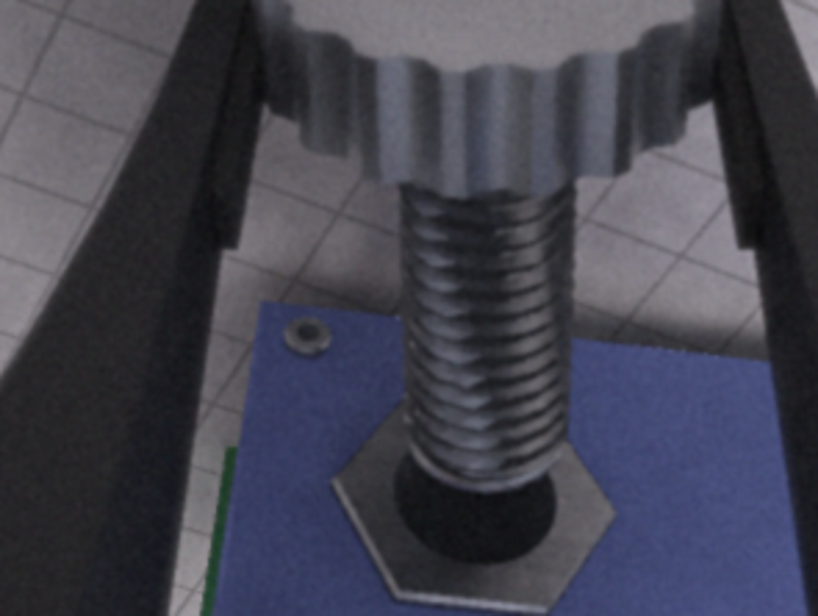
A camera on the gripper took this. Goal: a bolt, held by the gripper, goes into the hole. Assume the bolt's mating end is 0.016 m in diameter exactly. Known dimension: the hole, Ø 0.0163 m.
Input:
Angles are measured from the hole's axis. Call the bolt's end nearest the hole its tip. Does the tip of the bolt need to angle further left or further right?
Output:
Further left
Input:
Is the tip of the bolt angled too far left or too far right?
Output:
Too far right
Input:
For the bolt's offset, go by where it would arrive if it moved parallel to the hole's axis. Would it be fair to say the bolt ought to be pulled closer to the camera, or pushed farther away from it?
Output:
pulled
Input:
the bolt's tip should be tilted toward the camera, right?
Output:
no
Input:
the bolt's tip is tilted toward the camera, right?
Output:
yes
